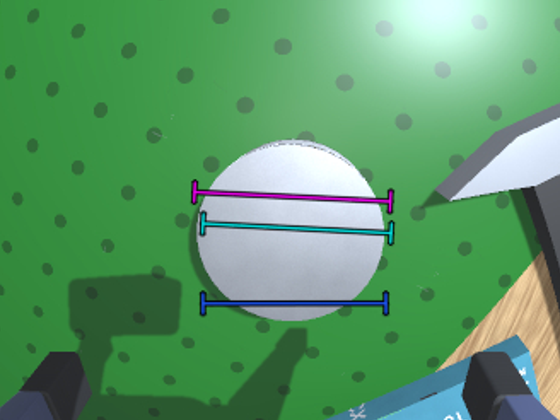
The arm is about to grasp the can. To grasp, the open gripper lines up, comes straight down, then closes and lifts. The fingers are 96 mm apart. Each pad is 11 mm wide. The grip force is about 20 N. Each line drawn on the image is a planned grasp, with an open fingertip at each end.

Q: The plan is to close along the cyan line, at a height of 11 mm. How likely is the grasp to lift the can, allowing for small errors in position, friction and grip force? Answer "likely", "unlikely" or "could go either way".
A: likely
